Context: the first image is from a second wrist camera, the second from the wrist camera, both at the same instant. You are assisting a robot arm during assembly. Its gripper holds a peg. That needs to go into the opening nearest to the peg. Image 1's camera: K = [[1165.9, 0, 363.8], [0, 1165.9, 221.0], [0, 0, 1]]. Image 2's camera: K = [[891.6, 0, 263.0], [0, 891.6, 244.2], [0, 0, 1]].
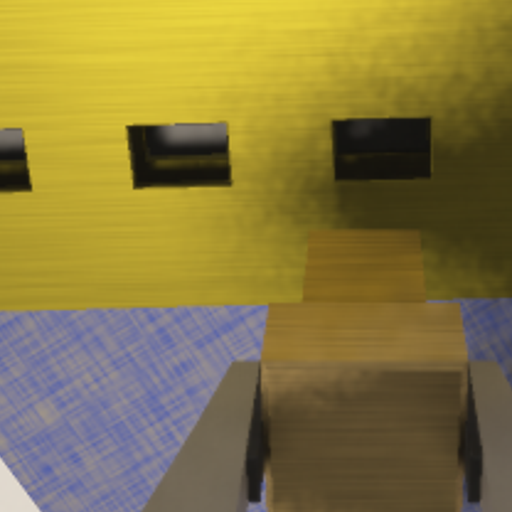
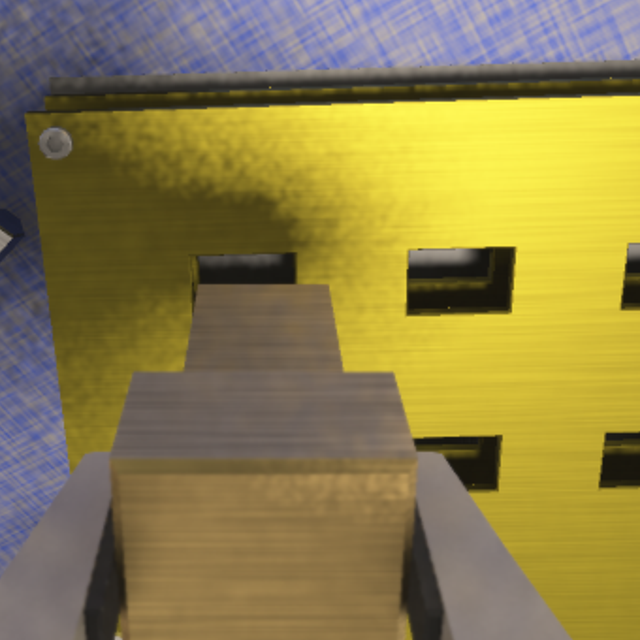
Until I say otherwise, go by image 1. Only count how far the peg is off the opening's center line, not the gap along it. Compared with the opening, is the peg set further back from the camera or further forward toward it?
Further back
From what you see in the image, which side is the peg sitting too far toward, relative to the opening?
The left
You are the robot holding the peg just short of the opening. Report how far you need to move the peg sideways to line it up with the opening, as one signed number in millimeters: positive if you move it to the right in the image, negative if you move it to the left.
+4 mm
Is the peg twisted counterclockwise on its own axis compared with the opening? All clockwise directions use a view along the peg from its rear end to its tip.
no
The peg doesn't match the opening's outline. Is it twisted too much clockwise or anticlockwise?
clockwise
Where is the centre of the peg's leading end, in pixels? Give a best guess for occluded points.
x=364, y=263
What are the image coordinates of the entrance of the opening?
x=382, y=150
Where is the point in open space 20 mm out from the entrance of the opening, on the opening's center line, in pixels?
x=384, y=186
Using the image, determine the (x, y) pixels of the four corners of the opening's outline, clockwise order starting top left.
x=332, y=120, x=431, y=117, x=431, y=179, x=335, y=181
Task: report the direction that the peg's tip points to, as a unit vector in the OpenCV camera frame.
[0.00, -0.42, 0.91]
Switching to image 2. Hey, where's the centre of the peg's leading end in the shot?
x=263, y=323
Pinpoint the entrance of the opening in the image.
x=244, y=288
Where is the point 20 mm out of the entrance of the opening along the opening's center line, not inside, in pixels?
x=241, y=332
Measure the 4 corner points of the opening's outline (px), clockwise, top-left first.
x=190, y=257, x=295, y=254, x=296, y=318, x=194, y=320
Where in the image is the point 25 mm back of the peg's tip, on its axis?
x=263, y=405
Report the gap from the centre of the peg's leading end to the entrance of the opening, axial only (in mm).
36
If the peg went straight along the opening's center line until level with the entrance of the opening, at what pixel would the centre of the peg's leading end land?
x=263, y=245
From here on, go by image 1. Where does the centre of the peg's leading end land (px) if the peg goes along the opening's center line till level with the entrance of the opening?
x=364, y=189
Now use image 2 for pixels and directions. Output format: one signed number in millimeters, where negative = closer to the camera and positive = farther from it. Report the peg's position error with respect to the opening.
-9
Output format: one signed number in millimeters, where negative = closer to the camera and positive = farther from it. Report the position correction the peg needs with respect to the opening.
9
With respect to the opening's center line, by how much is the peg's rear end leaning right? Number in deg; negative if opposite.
0.0
